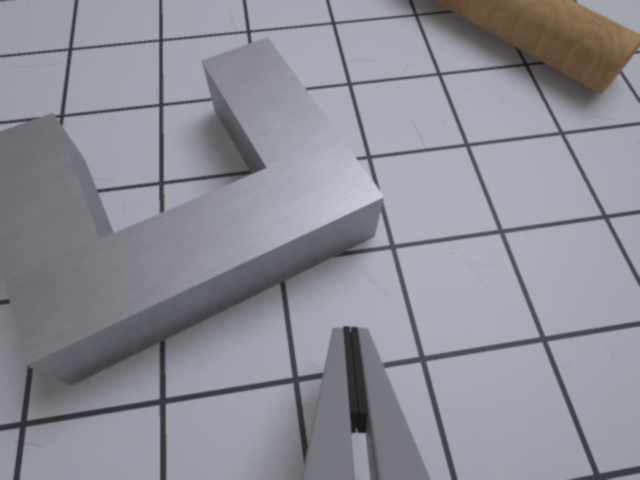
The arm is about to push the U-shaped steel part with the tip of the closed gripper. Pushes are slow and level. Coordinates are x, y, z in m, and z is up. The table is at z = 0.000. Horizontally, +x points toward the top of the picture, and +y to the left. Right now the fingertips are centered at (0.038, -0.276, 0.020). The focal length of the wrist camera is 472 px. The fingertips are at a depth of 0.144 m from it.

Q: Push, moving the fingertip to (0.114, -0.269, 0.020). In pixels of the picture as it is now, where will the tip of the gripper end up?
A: (324, 142)

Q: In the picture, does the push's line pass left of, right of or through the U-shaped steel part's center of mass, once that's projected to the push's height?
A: Right of it

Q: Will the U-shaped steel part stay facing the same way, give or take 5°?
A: No.
